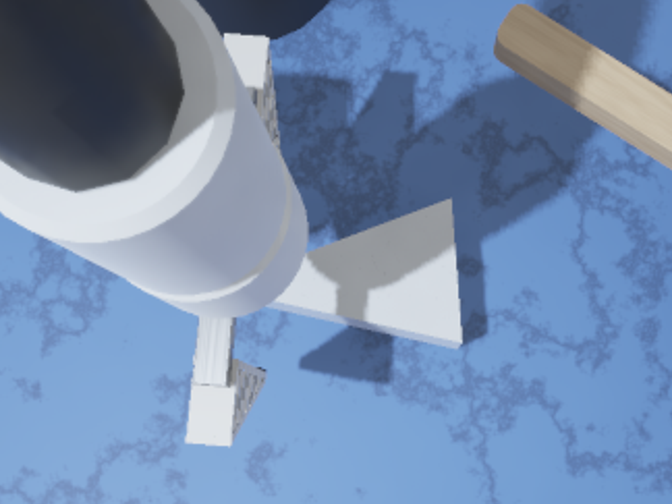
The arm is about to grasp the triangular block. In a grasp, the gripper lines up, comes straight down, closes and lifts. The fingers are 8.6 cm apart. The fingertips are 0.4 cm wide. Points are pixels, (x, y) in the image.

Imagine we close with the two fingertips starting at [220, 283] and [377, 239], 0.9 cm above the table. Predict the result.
A finger hits the triangular block on the way in.
